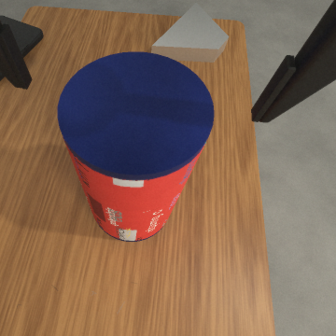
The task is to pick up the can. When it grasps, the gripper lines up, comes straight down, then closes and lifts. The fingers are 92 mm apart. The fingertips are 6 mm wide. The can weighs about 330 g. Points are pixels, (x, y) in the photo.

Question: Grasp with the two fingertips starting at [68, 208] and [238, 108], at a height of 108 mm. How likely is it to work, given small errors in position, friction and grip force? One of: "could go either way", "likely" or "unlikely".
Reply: could go either way
